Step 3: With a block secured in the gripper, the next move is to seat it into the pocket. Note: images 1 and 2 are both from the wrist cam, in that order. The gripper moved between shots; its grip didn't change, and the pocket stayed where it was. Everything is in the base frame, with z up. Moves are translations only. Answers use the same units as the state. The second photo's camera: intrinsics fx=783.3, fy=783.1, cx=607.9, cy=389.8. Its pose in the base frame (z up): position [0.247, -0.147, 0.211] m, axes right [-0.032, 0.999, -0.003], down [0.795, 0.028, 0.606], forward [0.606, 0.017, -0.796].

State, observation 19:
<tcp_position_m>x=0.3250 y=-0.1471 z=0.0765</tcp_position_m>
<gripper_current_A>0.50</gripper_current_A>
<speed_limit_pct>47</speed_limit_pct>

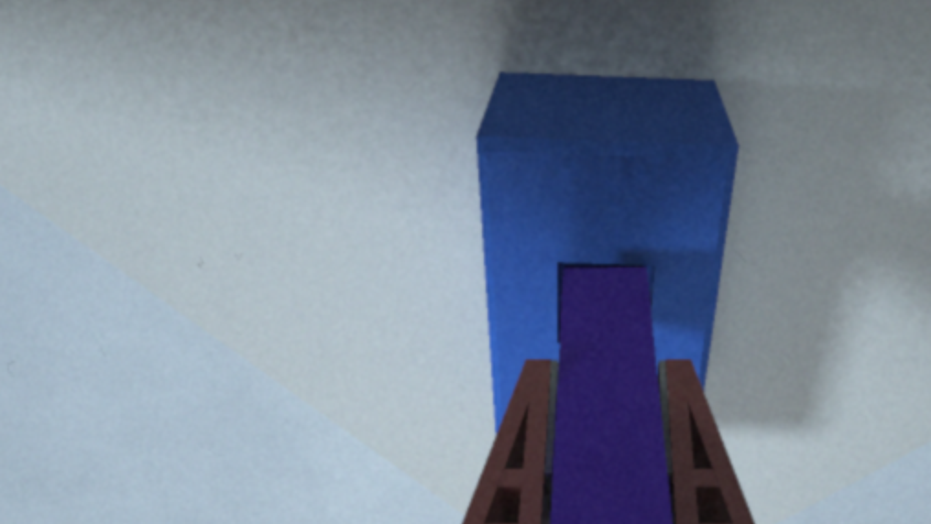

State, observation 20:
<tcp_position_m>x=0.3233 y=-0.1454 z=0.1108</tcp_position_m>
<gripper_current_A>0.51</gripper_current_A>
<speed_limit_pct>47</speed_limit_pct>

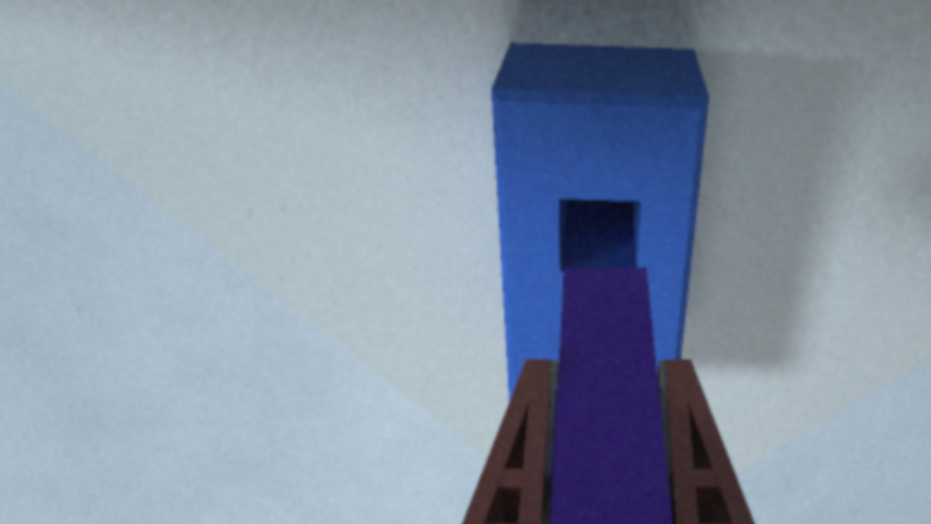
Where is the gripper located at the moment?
x=0.3233 y=-0.1454 z=0.1108
